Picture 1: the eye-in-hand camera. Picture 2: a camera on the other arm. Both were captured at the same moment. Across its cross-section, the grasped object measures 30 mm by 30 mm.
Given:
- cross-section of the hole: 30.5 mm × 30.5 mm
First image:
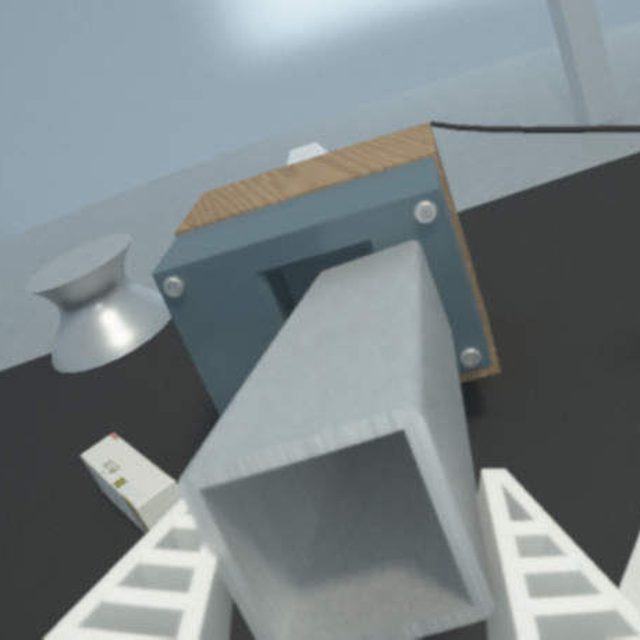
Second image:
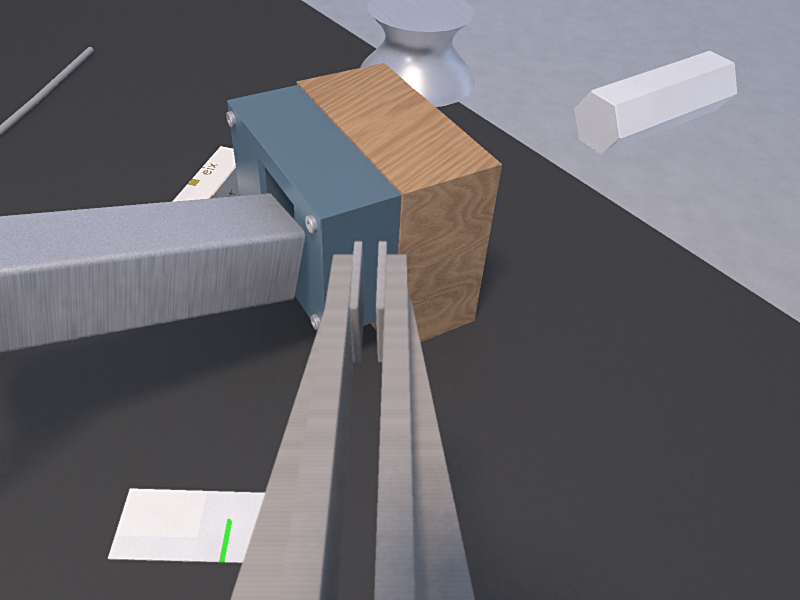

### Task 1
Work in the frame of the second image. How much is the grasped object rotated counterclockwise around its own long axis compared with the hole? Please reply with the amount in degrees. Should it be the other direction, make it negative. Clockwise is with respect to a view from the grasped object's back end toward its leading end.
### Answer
3

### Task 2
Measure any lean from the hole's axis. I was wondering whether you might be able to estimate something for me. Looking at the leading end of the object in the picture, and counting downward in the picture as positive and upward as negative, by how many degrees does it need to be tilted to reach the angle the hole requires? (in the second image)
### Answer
-9°

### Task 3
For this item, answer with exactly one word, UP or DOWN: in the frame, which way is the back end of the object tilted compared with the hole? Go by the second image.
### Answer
UP

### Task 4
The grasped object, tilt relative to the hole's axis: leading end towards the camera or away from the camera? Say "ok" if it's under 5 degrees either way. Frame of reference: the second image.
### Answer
away

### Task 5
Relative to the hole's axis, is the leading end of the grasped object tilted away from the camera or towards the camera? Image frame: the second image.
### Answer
away

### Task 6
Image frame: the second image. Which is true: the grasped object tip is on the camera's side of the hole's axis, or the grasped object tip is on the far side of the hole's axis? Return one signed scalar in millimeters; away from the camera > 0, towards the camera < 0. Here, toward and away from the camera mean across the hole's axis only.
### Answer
-11.5

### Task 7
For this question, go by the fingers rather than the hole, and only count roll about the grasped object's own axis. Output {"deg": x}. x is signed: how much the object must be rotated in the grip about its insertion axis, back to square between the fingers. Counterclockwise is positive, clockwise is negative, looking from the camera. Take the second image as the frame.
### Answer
{"deg": -21}

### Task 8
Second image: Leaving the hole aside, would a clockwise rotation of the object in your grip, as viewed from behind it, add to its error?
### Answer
No
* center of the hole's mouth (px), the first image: (331, 309)
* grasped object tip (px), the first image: (385, 306)
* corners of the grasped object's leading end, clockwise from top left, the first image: (316, 273), (418, 237), (453, 338), (353, 371)
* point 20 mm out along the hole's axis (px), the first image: (326, 344)
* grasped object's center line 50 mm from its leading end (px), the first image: (375, 359)
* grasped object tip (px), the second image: (280, 246)
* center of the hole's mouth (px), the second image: (277, 216)
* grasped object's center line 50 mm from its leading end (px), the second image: (144, 264)
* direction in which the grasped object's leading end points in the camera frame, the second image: [0.80, -0.16, 0.57]
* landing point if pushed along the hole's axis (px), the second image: (294, 242)
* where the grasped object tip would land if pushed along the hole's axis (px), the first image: (385, 297)

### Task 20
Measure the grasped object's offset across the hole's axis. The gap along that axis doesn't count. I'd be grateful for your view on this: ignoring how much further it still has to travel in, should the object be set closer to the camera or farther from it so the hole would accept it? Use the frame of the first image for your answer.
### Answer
farther

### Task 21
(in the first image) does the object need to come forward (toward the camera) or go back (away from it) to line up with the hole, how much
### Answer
back, 5.4 mm
